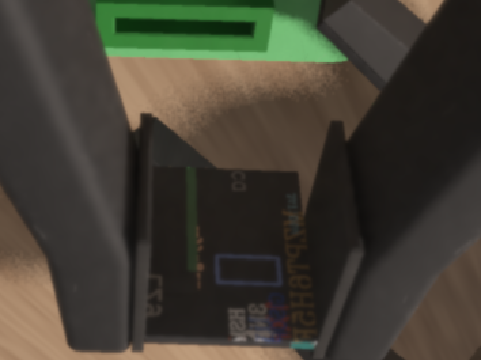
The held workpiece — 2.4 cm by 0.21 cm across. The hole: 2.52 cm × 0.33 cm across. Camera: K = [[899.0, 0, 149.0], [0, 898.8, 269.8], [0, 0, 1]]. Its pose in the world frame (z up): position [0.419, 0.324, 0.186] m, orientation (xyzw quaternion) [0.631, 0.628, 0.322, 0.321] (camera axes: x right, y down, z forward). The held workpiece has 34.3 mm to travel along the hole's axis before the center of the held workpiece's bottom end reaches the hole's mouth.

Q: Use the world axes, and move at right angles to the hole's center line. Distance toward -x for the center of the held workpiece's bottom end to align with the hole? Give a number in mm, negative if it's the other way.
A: 1.0

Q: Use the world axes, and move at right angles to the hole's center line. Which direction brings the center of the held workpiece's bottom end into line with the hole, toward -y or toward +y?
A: -y

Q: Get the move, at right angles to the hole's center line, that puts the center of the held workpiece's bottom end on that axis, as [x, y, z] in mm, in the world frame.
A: [-1.0, -5.4, 0.0]

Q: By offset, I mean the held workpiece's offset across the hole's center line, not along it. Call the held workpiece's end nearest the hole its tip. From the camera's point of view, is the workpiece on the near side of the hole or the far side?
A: The far side.

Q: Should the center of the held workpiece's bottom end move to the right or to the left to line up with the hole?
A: left

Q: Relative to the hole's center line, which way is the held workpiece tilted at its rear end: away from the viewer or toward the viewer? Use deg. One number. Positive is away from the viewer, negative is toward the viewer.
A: 0

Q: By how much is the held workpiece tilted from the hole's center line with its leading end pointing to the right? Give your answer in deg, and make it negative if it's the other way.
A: 1

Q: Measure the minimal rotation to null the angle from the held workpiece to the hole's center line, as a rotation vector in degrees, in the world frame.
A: [-1, 0, 0]

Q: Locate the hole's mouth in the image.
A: (183, 28)

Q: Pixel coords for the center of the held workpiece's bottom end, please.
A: (222, 172)

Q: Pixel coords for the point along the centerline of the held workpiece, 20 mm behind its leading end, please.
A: (227, 273)

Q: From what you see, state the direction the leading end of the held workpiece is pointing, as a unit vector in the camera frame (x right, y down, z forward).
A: [0.01, -0.81, 0.59]

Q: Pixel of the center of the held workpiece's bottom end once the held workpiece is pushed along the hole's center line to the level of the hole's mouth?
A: (213, 32)

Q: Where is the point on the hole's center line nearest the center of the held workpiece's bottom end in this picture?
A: (189, 168)
